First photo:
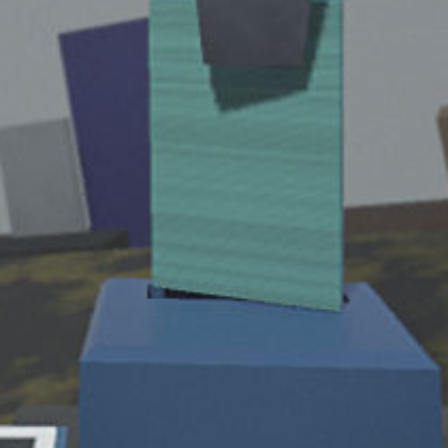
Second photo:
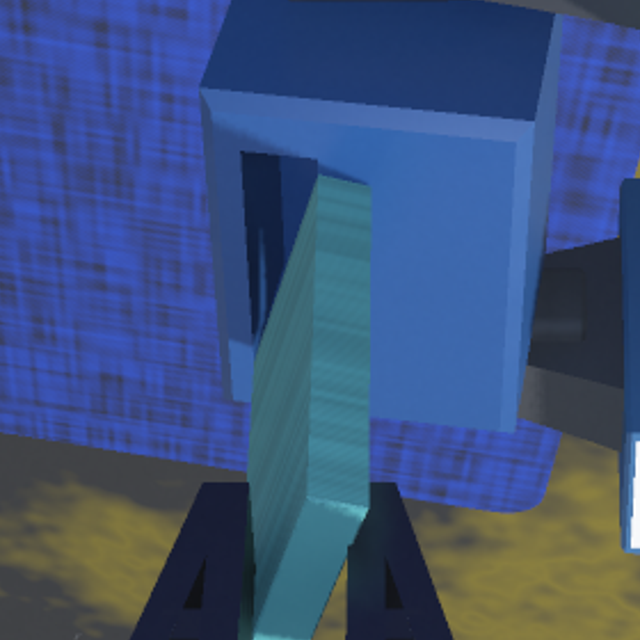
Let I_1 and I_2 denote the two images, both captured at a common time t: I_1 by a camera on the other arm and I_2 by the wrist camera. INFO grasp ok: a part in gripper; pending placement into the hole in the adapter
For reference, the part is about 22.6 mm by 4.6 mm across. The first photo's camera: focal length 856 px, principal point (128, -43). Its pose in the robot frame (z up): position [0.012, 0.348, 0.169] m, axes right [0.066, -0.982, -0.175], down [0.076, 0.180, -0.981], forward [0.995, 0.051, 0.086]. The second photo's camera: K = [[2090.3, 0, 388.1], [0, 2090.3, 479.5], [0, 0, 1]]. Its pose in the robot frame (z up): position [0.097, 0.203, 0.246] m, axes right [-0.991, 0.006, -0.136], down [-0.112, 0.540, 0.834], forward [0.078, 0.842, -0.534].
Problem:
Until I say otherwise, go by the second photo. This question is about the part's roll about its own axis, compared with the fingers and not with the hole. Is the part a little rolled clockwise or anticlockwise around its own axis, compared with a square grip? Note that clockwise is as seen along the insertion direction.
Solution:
clockwise
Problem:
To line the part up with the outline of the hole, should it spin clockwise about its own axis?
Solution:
no
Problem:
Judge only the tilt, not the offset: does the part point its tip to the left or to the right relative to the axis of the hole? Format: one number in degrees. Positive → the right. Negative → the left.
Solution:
-9
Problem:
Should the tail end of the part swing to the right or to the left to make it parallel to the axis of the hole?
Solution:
left
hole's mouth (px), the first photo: (245, 292)
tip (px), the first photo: (247, 291)
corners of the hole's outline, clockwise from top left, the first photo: (147, 283), (339, 287), (350, 302), (146, 298)
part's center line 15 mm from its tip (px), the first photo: (246, 171)
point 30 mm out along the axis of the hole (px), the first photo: (243, 51)
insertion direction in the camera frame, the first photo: [0.00, 0.99, -0.10]
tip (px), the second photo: (310, 276)
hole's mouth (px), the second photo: (284, 266)
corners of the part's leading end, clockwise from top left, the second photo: (318, 173), (371, 185), (302, 370), (254, 360)
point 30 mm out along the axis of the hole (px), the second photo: (208, 518)
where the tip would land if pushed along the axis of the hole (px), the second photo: (312, 270)
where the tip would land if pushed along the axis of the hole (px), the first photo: (247, 298)
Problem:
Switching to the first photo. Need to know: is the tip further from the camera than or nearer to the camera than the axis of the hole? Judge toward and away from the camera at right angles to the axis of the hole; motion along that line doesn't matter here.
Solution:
nearer
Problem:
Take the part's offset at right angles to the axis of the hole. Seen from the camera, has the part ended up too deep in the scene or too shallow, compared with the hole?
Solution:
Too shallow
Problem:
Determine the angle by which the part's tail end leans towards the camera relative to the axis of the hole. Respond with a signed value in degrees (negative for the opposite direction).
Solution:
9
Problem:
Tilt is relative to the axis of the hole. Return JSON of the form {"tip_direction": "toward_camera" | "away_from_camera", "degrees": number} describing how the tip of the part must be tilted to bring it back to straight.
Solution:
{"tip_direction": "toward_camera", "degrees": 9}
